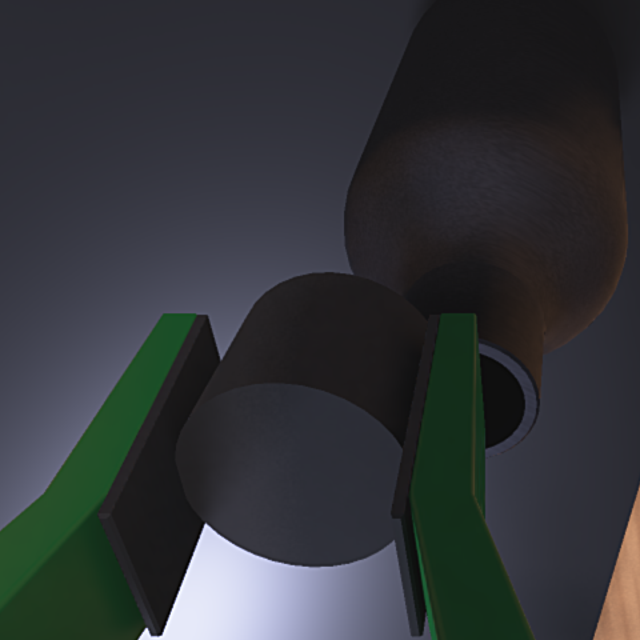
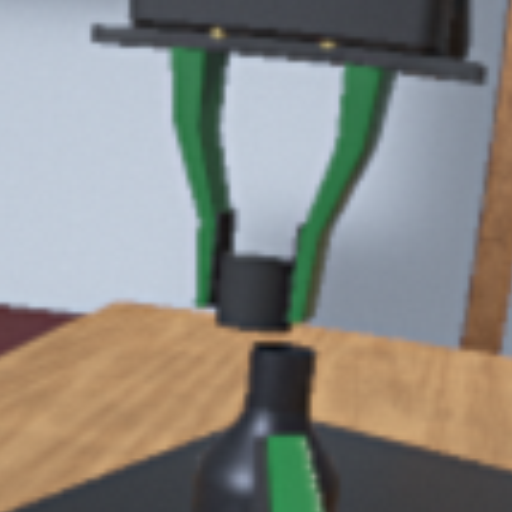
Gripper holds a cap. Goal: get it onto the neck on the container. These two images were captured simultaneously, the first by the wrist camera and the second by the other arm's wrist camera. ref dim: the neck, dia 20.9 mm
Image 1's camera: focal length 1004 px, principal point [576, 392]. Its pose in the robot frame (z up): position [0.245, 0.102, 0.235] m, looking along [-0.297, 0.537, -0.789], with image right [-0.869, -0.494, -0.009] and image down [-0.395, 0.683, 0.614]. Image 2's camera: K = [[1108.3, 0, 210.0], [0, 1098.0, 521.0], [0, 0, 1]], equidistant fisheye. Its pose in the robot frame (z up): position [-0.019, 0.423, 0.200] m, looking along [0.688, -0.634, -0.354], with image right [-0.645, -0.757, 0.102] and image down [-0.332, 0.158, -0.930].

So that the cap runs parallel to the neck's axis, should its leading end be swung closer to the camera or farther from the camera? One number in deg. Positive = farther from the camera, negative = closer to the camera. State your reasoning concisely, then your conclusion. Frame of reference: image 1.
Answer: If it were straight, the cap would be seen about 38° from end-on
It's seen about 36° from end-on
Its rear end leans 38 - 36 = 2° closer to the camera, so its leading end points farther from the camera
So: -2

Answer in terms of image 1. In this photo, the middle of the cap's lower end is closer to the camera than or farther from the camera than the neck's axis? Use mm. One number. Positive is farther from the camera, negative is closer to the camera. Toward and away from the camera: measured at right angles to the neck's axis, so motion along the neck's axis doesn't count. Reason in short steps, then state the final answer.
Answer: Image 1: leading end at [343, 360], neck at [460, 402]
Image 2: leading end at [253, 327], neck at [284, 347]
Let g be the gap along the axis, d the offset away from image 1's camera, and s the offset to the right in image 1
s ≈ -15.5 mm
In image 1 it looks -2.9 mm out along the axis: 0.63 g + 0.77 d + 0.07 s = -2.9
In image 2 it looks 5.2 mm out along the axis: 0.98 g - 0.17 d - 0.1 s = 5.2
Solving: g = 2.9 mm, d = -4.7 mm
So: -4.7

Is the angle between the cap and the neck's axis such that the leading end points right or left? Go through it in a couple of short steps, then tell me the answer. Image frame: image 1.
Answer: Leading end at [343, 360]
20 mm back along its center line: [303, 462]
If it were straight, that would be at [307, 470]
The difference has a component of 5.5 px left
At about 9.55 px/mm, that's 5.5 / 9.55 = 0.6 mm
Its rear end leans asin(0.6 / 20) = 2° that way, so its leading end points right
So: Right
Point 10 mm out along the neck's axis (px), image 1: [452, 453]
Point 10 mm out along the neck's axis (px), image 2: [288, 316]
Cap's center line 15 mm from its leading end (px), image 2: [258, 281]
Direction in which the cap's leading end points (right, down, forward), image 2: [-0.11, 0.95, 0.30]
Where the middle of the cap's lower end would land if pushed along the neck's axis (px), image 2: [251, 336]
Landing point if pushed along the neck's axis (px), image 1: [347, 346]
